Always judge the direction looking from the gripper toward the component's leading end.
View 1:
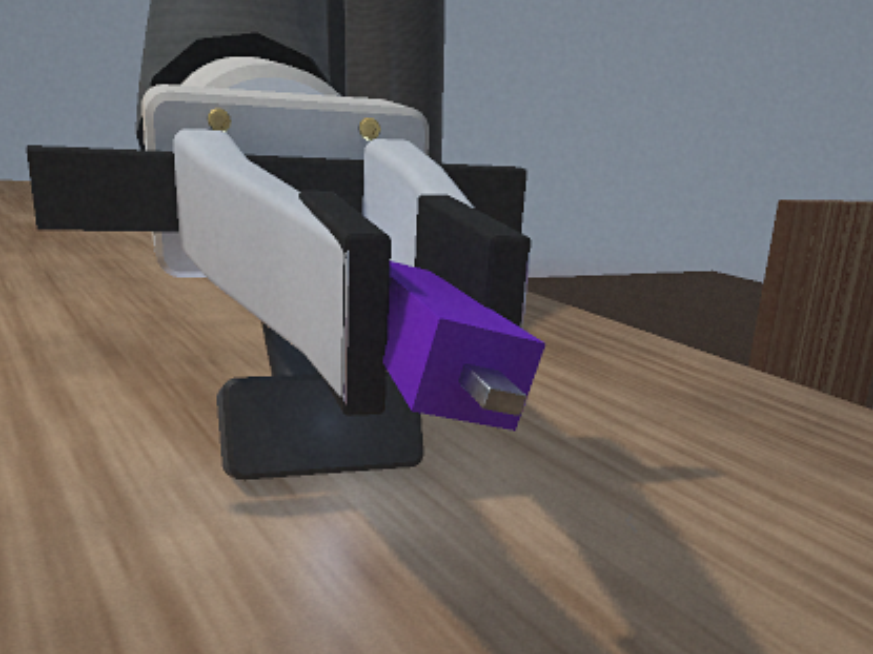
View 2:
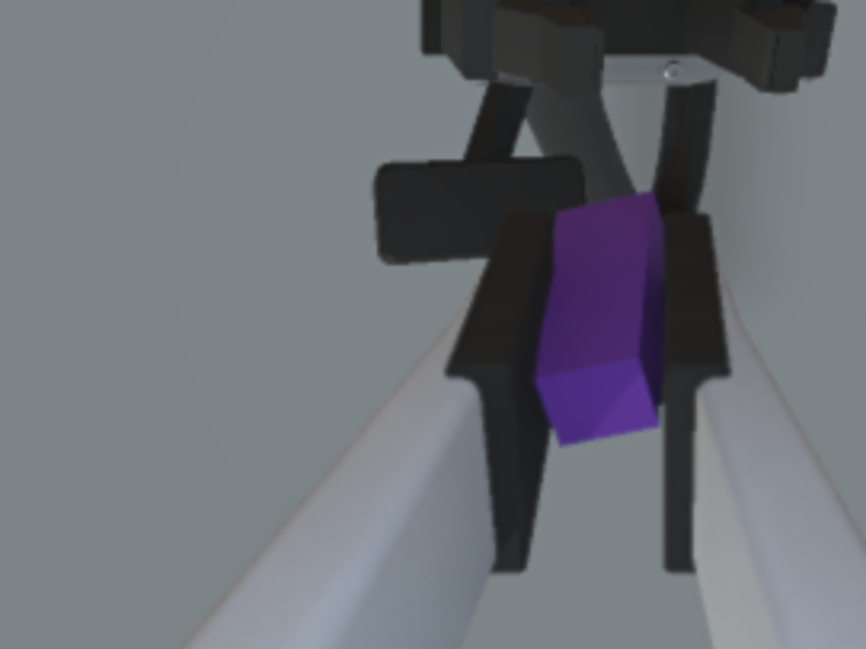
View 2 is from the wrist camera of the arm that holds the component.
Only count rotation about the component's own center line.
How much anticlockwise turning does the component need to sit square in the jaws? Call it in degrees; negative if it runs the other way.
-13.9

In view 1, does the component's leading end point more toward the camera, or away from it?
Toward

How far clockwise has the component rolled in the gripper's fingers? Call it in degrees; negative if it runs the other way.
-13.9
